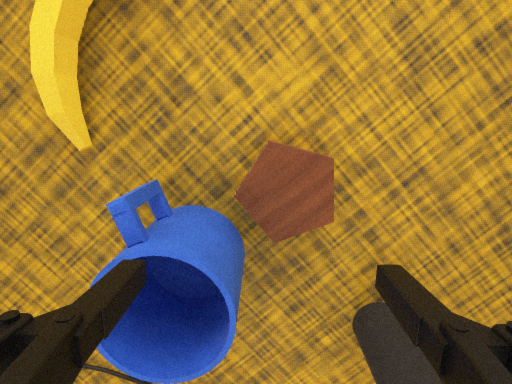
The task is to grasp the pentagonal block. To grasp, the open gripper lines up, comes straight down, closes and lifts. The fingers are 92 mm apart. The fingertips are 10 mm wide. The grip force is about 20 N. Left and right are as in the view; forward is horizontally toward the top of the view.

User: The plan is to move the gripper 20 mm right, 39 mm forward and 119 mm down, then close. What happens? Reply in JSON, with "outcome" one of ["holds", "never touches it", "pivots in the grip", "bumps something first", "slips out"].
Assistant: {"outcome": "slips out"}

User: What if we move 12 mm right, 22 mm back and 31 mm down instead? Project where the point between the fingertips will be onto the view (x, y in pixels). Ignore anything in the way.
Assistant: (283, 284)

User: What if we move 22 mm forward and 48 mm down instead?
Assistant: (261, 193)

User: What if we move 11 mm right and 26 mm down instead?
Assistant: (283, 247)

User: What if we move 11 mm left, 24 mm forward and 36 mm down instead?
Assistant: (238, 194)
